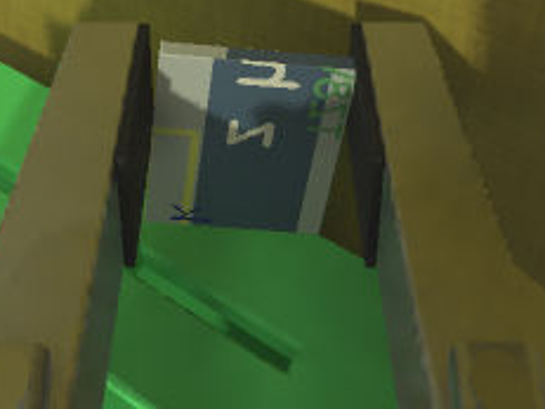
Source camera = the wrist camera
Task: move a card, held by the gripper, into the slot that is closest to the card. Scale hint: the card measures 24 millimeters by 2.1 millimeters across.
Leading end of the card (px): (231, 220)
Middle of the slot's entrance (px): (209, 305)
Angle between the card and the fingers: 86.1°
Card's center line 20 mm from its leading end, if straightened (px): (229, 113)
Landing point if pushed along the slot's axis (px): (232, 257)

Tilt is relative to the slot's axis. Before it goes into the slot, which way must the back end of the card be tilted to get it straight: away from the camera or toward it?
The back end must be tilted 4.0° away from the camera.

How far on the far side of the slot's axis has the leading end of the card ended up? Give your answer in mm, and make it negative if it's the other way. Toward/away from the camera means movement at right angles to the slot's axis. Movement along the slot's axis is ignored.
5.9

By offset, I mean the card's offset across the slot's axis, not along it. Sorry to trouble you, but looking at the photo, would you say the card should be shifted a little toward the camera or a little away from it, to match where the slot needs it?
toward

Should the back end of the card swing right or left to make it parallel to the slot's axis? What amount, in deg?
6.5° left

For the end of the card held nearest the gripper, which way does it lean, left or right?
right

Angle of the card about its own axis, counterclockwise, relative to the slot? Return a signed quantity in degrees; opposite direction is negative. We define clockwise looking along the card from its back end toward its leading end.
29.4

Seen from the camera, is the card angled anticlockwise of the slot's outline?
Yes
